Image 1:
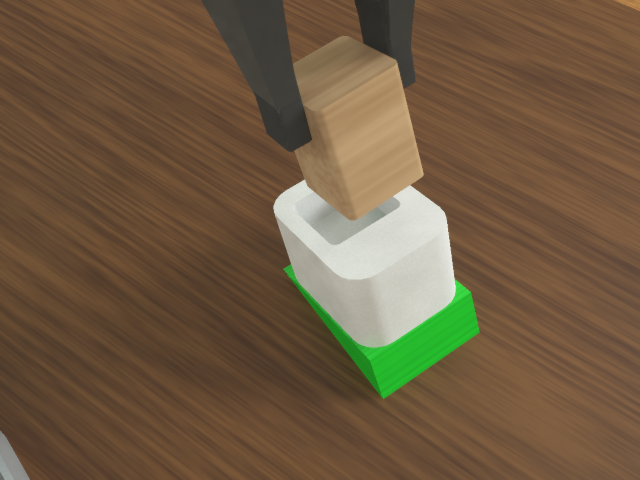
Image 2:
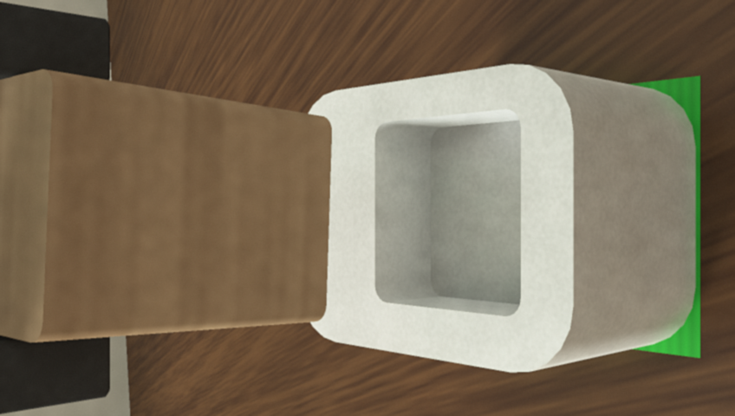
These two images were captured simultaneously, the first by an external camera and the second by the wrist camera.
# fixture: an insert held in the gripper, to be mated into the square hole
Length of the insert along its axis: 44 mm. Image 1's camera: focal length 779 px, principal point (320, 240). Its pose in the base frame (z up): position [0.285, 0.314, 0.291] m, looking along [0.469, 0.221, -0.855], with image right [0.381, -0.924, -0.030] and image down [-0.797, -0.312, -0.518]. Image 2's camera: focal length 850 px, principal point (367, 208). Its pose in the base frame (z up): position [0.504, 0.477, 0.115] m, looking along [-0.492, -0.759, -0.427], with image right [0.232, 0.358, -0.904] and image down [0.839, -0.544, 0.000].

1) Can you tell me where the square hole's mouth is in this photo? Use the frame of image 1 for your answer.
(345, 205)
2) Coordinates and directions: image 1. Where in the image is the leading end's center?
(363, 179)
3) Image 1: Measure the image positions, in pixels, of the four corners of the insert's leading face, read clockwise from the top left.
(304, 183), (374, 140), (426, 174), (352, 222)
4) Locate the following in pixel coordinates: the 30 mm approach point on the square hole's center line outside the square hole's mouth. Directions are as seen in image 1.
(329, 142)
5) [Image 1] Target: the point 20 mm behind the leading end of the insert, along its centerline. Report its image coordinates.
(349, 132)
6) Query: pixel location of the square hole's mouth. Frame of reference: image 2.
(441, 212)
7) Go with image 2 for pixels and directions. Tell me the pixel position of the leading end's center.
(262, 217)
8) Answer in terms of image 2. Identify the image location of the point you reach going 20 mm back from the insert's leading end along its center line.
(154, 212)
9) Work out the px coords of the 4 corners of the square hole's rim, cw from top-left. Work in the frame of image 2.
(374, 122), (520, 107), (520, 318), (374, 301)
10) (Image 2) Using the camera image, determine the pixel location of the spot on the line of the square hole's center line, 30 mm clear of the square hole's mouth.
(299, 213)
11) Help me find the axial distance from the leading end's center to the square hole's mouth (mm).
23.1
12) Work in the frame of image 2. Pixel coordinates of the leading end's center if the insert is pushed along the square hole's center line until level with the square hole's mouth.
(366, 216)
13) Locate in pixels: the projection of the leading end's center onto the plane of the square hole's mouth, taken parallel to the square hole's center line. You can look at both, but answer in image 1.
(374, 227)
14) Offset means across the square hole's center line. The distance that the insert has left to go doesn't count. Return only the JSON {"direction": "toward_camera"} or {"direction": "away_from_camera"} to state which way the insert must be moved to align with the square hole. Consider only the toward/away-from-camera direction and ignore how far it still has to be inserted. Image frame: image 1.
{"direction": "away_from_camera"}
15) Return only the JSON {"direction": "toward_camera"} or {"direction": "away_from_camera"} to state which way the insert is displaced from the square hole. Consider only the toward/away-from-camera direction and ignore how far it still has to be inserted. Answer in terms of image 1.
{"direction": "toward_camera"}
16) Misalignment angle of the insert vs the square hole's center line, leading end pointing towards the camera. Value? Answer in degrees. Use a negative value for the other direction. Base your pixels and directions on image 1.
2
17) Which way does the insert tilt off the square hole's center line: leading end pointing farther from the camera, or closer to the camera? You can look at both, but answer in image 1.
Closer
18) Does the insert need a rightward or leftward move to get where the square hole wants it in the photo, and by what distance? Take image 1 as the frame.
Leftward, 8.7 mm
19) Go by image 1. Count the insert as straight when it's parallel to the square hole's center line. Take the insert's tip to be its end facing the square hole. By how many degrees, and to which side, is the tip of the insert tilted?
4° to the right
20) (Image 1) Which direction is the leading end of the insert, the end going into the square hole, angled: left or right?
right
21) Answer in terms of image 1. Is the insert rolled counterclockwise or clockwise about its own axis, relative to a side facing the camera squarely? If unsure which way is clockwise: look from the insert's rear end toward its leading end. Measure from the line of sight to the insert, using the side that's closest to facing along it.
Counterclockwise
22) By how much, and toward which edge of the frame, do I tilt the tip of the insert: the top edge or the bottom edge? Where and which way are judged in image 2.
2° toward the top edge
